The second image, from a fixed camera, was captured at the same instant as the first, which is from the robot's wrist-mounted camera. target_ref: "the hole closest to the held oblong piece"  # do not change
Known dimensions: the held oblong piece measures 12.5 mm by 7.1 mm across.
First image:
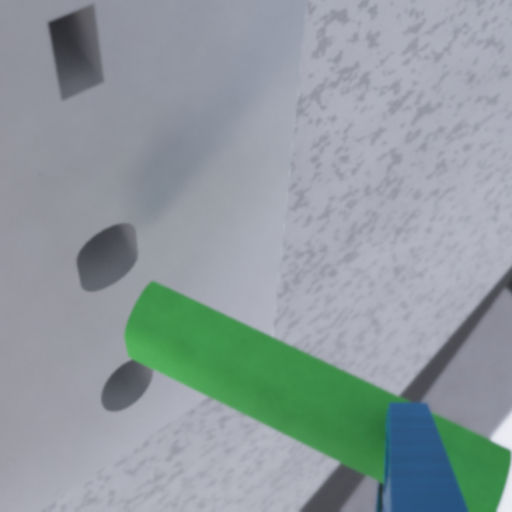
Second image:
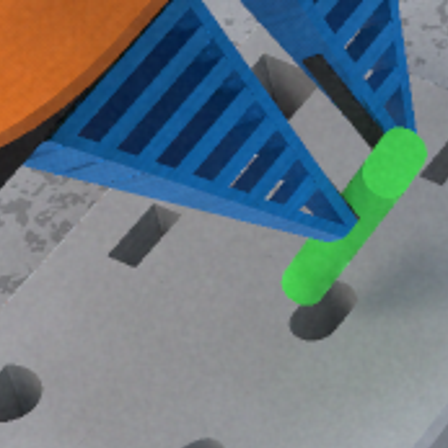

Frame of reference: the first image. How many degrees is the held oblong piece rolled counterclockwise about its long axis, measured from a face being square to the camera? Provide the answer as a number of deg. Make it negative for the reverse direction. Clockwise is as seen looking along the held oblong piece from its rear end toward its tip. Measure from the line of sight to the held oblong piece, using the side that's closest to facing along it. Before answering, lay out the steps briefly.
Across its tip, its midline runs from x=126, y=346 to x=156, y=292
Square to the camera, that would run from x=127, y=348 to x=155, y=290
So it's rolled about 17° clockwise
Answer: -17
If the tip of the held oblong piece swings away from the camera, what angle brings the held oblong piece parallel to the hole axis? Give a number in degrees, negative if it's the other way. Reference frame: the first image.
8
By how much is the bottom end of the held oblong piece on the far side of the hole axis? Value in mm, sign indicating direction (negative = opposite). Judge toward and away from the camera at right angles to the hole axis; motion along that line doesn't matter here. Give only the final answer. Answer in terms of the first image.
0.0
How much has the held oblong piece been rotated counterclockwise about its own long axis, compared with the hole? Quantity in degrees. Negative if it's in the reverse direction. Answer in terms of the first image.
4
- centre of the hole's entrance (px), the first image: x=108, y=258
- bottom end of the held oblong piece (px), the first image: x=141, y=319
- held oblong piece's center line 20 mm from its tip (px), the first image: x=295, y=393
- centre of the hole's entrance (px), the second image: x=323, y=310
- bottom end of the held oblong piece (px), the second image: x=312, y=272
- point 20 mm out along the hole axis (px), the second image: x=303, y=227
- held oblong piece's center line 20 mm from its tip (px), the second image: x=348, y=224
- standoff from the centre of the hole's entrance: 9.3 mm
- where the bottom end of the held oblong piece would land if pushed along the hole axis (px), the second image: x=321, y=310
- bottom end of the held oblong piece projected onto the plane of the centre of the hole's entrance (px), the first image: x=105, y=259
